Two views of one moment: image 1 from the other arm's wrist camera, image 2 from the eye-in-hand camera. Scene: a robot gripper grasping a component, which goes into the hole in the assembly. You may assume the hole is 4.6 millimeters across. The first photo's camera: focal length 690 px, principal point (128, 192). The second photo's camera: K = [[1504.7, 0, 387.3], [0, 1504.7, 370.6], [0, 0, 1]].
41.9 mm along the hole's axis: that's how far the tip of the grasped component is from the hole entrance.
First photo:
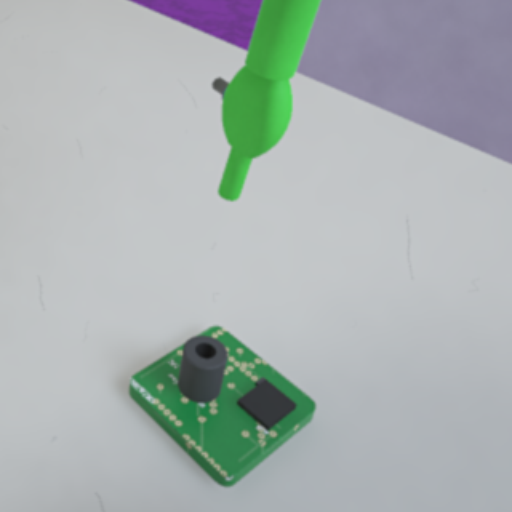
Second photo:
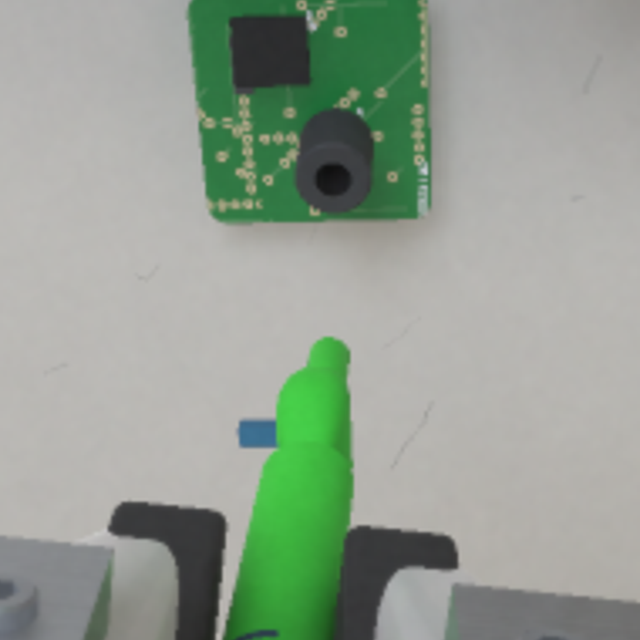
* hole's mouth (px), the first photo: (205, 350)
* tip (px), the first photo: (228, 194)
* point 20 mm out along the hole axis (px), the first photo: (218, 281)
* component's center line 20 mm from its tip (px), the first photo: (258, 101)
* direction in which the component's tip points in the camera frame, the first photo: [-0.16, 0.77, 0.61]
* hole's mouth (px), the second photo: (333, 179)
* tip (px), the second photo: (329, 354)
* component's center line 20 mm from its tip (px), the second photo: (313, 447)
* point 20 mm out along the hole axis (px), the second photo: (326, 253)
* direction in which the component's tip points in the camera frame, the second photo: [0.04, -0.43, 0.90]
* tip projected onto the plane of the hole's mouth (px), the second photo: (343, 181)
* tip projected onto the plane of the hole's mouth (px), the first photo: (200, 352)

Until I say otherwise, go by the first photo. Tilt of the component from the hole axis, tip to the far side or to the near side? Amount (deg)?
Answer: 3° to the far side

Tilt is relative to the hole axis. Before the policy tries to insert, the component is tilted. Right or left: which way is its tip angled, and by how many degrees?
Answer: Left, 6 degrees

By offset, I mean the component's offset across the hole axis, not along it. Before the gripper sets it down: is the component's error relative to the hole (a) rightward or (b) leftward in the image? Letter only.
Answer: b

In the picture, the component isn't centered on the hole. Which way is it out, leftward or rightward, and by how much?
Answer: Leftward, 1.0 mm
